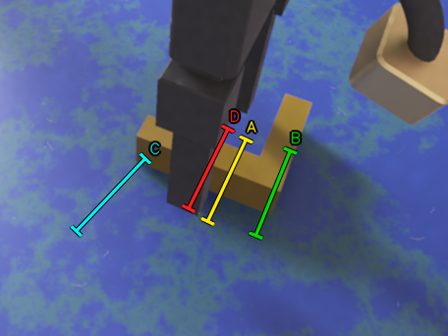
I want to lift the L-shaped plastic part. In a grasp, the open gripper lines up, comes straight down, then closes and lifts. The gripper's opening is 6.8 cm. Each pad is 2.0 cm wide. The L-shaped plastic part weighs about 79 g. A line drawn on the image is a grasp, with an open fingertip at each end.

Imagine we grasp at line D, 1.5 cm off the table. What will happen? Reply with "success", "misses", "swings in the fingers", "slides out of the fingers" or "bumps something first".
success
